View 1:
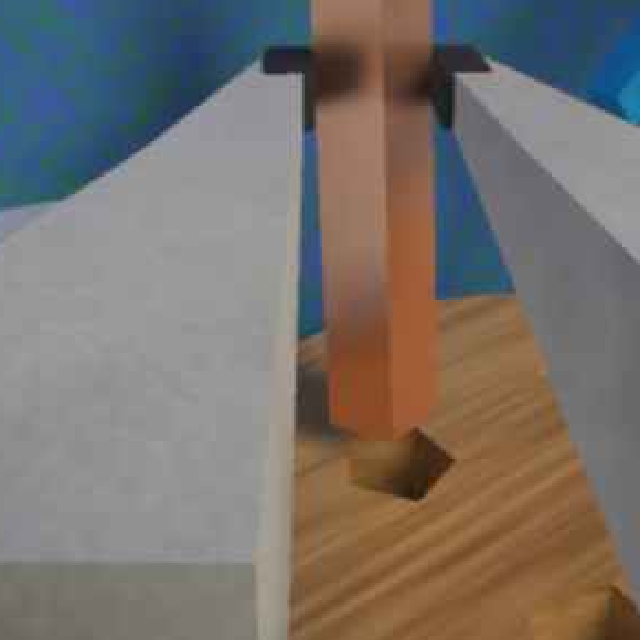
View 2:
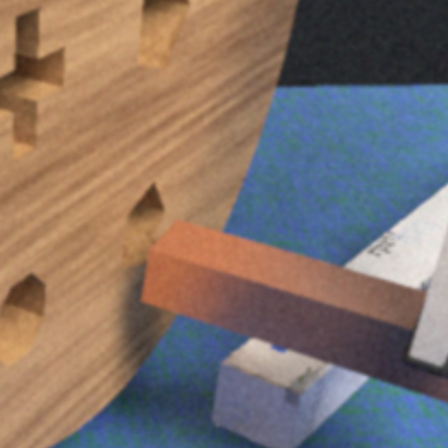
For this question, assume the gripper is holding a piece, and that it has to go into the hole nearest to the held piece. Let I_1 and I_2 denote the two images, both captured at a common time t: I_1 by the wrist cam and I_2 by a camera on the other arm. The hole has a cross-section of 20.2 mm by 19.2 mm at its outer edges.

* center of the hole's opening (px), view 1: (396, 460)
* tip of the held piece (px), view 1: (379, 406)
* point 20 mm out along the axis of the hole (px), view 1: (393, 360)
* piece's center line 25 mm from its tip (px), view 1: (376, 282)
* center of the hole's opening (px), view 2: (143, 228)
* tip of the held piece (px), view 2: (163, 265)
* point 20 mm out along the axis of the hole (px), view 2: (225, 252)
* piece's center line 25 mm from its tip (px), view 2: (267, 297)
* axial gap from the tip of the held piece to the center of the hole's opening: 6.5 mm
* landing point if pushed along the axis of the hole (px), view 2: (137, 257)
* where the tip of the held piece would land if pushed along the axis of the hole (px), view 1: (380, 437)
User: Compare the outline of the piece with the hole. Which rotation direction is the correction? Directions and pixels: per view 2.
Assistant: Counterclockwise
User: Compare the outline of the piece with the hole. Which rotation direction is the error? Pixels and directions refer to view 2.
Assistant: Clockwise
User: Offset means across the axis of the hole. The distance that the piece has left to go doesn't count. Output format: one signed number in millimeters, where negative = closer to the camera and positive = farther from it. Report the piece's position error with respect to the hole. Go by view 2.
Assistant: 1.9
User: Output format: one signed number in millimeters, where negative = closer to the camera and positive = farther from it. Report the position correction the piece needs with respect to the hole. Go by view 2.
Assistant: -1.9
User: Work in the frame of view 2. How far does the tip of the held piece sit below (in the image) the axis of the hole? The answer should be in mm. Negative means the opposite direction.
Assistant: 6.4
